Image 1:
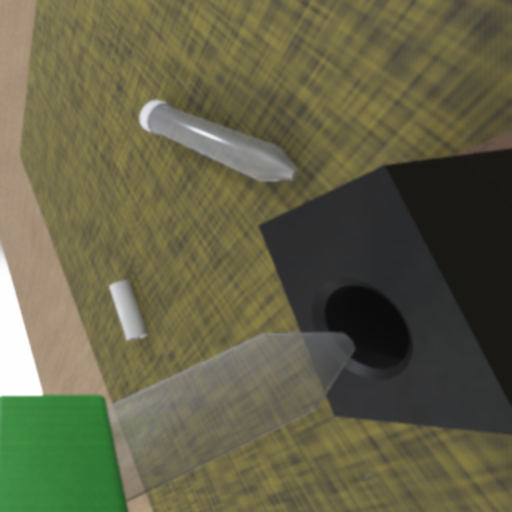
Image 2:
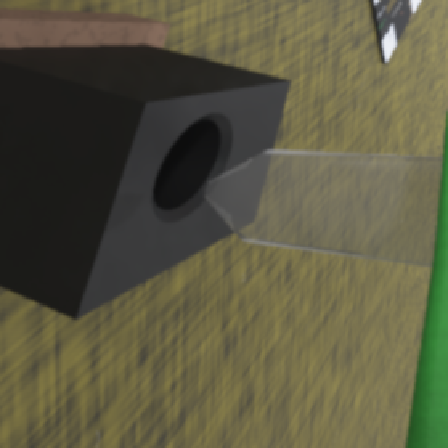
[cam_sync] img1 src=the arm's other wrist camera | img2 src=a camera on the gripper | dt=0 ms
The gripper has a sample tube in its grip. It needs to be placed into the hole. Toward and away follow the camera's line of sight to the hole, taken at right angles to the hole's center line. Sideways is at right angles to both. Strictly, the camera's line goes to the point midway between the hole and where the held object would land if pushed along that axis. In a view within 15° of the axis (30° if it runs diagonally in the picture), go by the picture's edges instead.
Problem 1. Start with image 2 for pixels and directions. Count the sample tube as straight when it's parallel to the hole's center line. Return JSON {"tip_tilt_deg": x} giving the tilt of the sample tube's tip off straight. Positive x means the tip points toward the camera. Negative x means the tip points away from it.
{"tip_tilt_deg": -16}
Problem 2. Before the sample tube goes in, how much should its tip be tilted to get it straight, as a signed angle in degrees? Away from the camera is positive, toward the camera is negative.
-16°
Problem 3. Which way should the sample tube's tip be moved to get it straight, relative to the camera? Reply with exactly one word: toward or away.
toward
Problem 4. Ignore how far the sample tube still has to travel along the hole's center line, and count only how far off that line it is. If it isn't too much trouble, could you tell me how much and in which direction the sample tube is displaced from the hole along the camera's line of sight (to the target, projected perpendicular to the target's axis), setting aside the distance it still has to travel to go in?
0.7 mm toward the camera
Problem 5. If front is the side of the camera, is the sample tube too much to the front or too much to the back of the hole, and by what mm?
Too much to the front, 0.7 mm.
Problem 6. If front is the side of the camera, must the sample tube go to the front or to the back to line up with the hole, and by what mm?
To the back, 0.7 mm.
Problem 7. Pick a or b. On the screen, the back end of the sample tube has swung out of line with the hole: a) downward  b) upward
b
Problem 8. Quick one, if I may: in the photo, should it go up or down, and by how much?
Up, 3.5 mm
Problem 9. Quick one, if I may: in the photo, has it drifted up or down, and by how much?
Down, 3.5 mm
